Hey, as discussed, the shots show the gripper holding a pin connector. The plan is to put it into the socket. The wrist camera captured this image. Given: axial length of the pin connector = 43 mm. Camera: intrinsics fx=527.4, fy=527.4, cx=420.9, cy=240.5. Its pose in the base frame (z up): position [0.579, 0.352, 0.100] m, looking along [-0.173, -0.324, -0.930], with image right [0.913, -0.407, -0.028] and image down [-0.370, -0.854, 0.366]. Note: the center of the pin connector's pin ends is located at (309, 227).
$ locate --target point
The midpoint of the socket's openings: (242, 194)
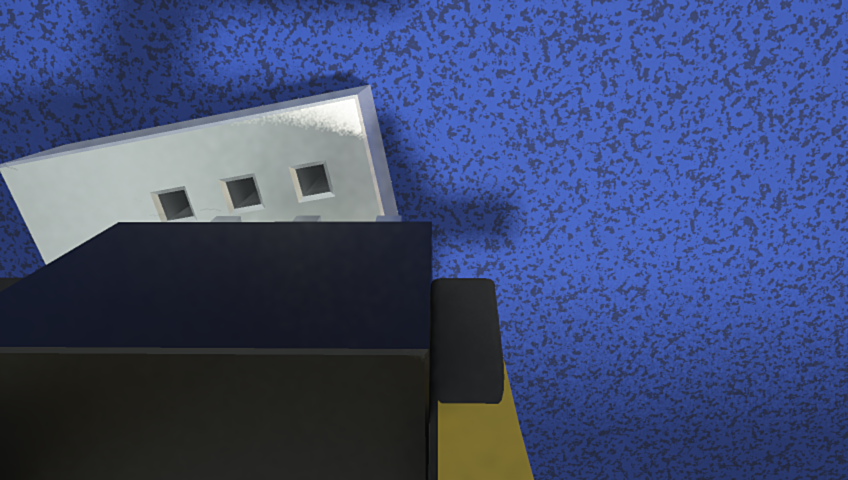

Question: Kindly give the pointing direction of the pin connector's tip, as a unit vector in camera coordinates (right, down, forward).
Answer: [0.03, -0.37, 0.93]
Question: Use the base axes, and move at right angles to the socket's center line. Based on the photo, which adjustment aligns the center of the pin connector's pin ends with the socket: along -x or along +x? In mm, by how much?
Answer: -x, 11.1 mm
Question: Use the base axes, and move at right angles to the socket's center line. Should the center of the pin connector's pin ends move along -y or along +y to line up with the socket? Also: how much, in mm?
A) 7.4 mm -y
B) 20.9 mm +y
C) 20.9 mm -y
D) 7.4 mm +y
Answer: D
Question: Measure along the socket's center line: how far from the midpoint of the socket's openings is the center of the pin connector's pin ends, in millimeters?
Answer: 9.2 mm
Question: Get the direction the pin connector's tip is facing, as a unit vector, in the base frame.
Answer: [0.00, 0.00, -1.00]
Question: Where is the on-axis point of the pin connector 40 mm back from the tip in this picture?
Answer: (196, 399)
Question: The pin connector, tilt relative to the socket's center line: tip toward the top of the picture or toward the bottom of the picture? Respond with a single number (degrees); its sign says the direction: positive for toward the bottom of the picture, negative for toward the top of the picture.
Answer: 0
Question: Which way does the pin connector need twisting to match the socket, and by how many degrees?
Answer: Counterclockwise, 10°
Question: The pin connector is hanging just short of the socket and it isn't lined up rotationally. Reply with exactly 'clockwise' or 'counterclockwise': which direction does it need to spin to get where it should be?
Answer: counterclockwise
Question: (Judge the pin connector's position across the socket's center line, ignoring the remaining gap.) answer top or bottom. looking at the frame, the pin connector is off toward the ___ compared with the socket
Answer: bottom
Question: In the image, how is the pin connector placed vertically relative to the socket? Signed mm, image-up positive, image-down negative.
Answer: -2.3 mm
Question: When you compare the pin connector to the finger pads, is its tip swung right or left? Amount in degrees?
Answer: 0°
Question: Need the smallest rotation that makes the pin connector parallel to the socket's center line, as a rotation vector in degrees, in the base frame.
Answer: [0, 0, 0]
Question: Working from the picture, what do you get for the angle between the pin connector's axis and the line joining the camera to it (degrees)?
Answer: 24°
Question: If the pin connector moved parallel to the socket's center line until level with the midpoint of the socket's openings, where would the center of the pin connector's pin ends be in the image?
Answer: (322, 208)
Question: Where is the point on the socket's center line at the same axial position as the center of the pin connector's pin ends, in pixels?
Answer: (220, 211)
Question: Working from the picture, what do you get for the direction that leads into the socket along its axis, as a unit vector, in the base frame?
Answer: [0.00, 0.00, -1.00]
